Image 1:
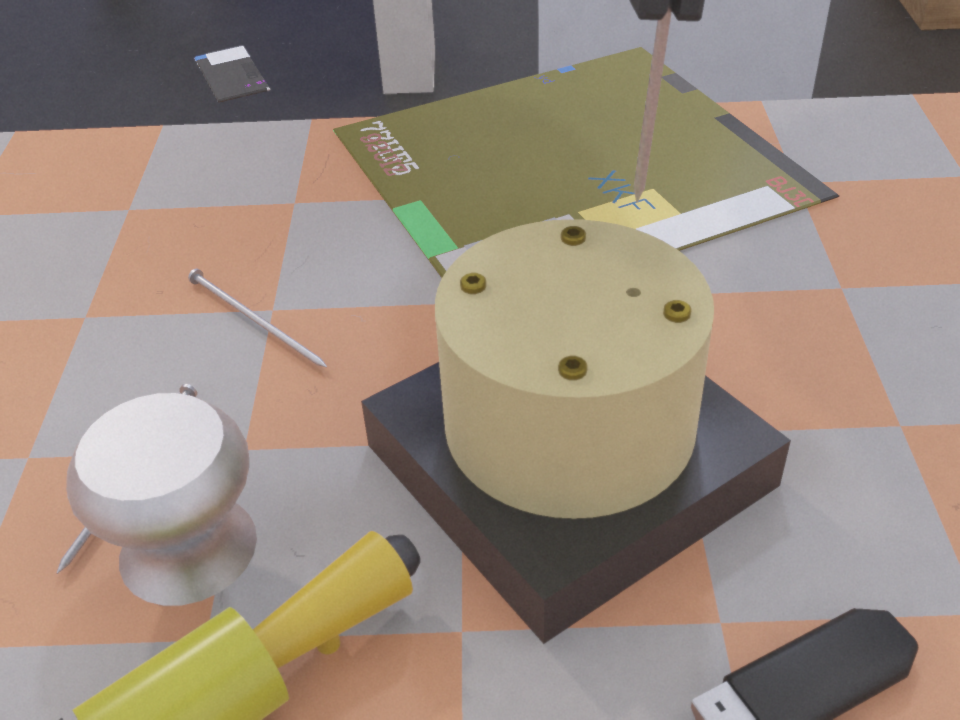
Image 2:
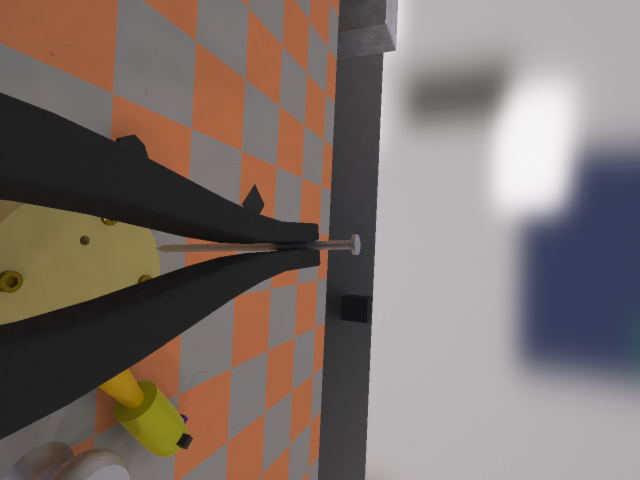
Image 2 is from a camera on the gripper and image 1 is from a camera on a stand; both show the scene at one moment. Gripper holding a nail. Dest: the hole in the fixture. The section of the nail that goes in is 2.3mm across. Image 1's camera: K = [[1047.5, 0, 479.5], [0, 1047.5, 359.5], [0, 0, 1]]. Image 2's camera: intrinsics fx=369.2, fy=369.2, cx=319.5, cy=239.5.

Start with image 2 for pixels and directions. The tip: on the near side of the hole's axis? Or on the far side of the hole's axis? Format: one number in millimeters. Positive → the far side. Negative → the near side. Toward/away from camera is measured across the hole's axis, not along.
3.9
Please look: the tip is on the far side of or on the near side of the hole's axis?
Far side
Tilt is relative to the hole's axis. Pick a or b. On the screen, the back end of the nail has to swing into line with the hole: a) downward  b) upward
a
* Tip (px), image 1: (636, 202)
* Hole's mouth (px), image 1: (633, 292)
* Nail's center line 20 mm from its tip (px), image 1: (650, 113)
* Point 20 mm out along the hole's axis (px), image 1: (639, 217)
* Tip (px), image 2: (156, 248)
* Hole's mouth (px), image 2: (84, 240)
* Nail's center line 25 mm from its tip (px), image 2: (225, 247)
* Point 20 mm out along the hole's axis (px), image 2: (130, 242)
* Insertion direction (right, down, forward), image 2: [-0.93, -0.04, 0.37]
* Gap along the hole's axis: 26.5 mm
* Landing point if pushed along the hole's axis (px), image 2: (95, 245)
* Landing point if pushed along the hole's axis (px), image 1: (629, 303)
